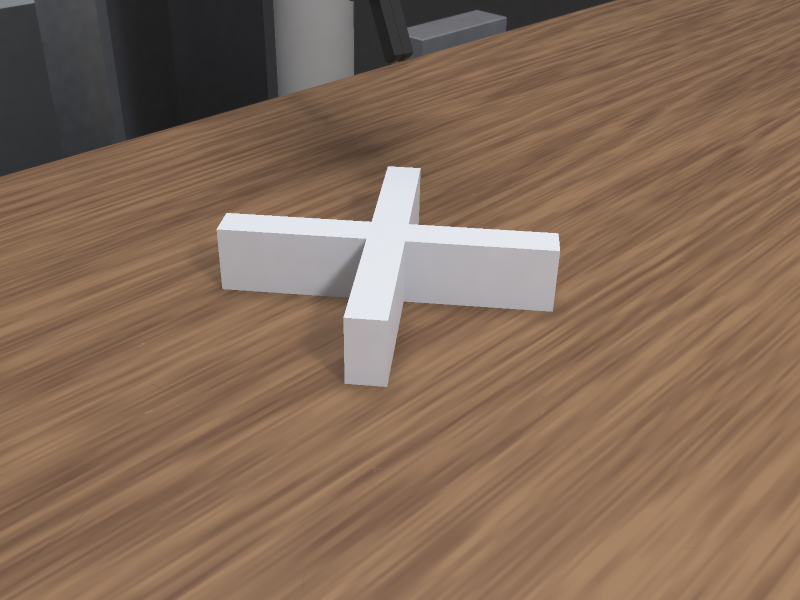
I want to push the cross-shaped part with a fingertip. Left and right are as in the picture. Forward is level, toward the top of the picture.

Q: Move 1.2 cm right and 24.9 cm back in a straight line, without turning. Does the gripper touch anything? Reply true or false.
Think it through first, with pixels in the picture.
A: Path of the gripper's tip: [400, 59] to [435, 275]
Height above the table: 7.1 cm to 7.1 cm
Nothing is in the way.
Answer: false
